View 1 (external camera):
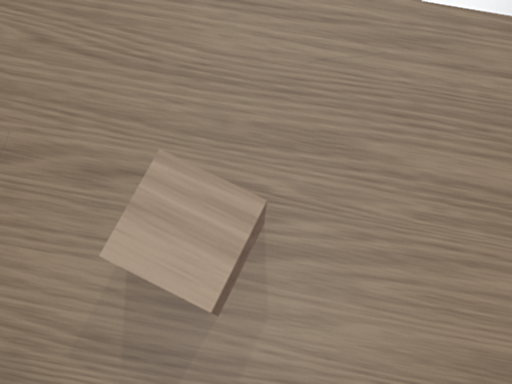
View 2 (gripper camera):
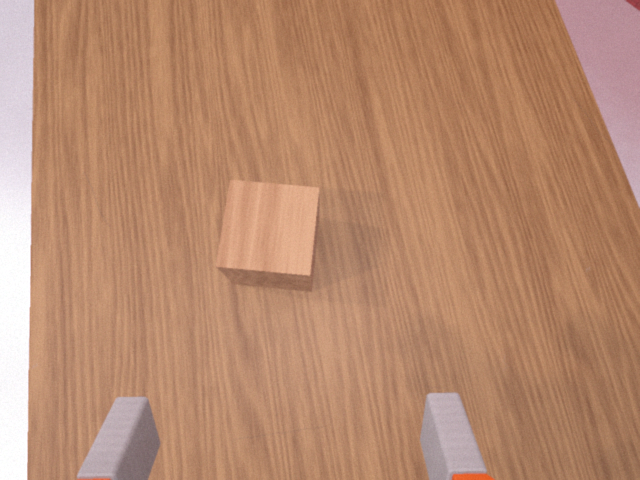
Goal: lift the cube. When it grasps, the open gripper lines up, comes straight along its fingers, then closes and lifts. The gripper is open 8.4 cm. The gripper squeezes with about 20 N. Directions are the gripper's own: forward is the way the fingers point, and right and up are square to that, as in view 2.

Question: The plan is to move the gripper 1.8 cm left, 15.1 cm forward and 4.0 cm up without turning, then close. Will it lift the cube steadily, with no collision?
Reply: No

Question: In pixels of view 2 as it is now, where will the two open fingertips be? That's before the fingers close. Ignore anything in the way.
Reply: (195, 152) and (342, 150)
